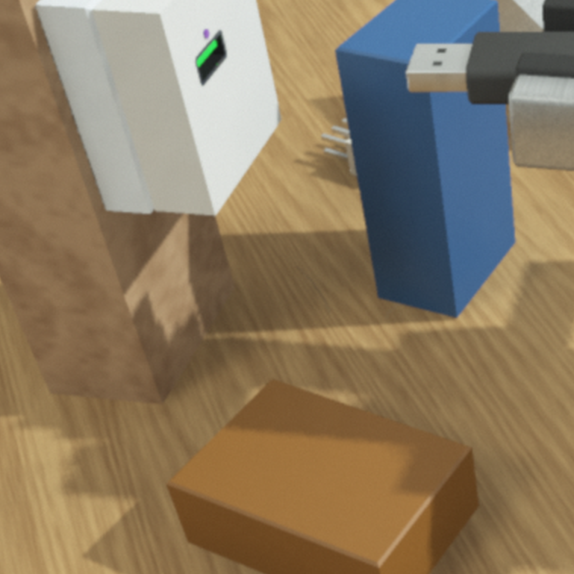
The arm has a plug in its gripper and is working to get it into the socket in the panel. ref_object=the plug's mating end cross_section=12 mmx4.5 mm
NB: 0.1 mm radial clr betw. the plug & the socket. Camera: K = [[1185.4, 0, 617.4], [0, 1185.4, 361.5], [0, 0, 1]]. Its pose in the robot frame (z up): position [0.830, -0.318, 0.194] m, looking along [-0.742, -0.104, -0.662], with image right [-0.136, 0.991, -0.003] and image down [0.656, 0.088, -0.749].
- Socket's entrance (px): (211, 57)
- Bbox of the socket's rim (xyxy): [196, 32, 225, 82]
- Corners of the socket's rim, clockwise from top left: (220, 32), (225, 54), (202, 82), (196, 60)
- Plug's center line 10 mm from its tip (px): (462, 67)
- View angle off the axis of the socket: 65 degrees
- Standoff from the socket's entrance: 41.4 mm
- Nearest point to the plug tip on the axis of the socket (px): (411, 70)
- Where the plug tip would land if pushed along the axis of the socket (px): (213, 55)
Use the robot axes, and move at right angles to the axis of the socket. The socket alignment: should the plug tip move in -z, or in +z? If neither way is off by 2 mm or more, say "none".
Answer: none
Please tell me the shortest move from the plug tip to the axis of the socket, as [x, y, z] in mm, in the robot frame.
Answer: [1.0, 0.0, 0.0]
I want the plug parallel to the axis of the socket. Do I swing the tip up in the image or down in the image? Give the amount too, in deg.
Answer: 4 degrees up
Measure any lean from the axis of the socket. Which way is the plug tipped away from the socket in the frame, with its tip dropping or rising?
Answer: dropping
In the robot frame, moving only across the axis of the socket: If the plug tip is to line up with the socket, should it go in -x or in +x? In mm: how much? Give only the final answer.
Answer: 1.0 mm +x
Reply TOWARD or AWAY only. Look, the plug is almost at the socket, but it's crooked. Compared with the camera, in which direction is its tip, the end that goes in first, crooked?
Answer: TOWARD
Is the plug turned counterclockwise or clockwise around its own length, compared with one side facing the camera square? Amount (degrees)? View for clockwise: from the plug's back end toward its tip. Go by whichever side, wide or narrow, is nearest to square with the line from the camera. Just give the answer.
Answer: 27 degrees counterclockwise
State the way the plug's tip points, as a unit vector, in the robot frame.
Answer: [0.10, -1.00, -0.02]
